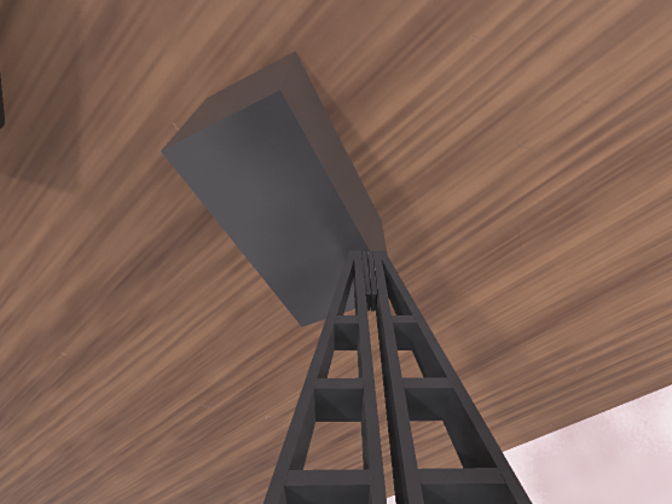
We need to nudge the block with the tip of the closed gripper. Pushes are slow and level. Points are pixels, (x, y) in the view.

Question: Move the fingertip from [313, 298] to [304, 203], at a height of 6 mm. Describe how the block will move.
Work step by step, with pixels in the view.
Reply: In the view, it goes mostly up.
The center of mass is at [298, 194]. Projected to the push's height, it's at [302, 172].
The push's line passes through the center of mass.
Pushing up, through the center of mass, slides it with almost no turn.
Answer: It slides along with almost no turn.
